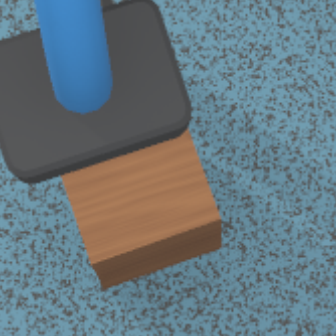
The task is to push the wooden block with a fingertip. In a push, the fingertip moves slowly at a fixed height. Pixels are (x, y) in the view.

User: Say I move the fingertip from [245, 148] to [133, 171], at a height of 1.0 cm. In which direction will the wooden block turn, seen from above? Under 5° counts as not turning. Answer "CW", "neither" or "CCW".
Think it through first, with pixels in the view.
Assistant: In the view, it goes mostly left.
The center of mass is at [140, 199]. Projected to the push's height, it's at [142, 208].
The push's line passes above the center of mass.
Pushing left, above the center of mass, turns it counterclockwise.
Answer: CCW
